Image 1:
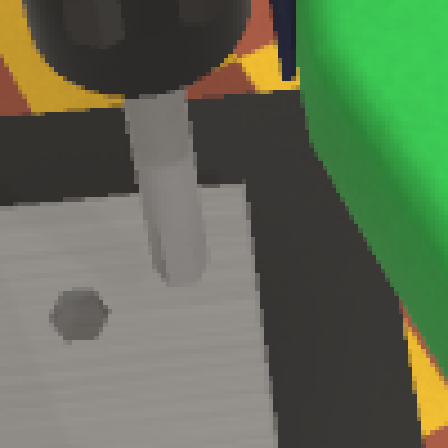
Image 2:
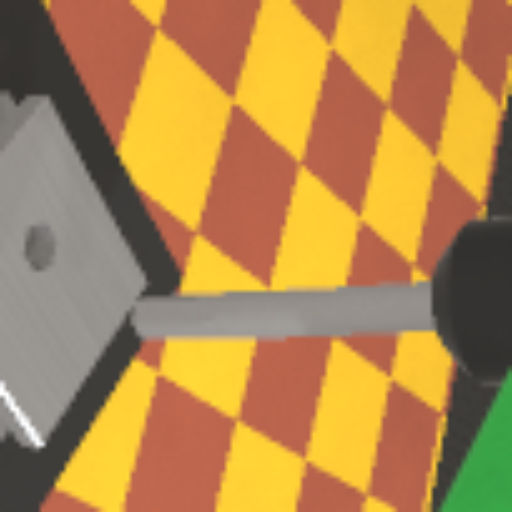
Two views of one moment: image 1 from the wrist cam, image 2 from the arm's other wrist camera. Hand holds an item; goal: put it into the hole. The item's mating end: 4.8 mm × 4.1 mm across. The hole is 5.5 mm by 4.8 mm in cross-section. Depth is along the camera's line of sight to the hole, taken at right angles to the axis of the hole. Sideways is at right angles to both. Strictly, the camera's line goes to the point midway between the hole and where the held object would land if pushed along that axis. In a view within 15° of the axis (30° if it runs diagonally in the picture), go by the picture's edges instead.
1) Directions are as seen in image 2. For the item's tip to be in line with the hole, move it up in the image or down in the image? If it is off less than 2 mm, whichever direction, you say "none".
Up
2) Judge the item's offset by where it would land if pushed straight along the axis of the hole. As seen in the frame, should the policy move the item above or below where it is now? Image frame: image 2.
Above
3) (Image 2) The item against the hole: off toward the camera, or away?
away
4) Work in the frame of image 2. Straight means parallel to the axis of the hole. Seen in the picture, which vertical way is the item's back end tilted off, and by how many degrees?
Up, 7°
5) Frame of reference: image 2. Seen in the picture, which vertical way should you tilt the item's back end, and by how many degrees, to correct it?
Down, 7°
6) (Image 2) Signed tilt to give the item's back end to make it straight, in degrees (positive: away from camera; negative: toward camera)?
-3°
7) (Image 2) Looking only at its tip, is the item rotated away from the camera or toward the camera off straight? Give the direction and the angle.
Toward the camera, 3°
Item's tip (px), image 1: [181, 265]
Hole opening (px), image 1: [79, 314]
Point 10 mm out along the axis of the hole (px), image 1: [71, 271]
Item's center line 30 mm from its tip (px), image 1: [149, 65]
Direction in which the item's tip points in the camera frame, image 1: [0.08, 0.65, 0.76]
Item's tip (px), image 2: [141, 317]
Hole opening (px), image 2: [40, 246]
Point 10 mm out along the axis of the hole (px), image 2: [117, 255]
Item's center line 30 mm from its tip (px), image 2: [406, 307]
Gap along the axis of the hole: 8.3 mm
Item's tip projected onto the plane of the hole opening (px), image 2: [78, 309]
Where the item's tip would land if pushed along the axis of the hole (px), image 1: [183, 302]
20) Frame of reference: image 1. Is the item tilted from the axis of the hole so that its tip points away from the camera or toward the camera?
Toward
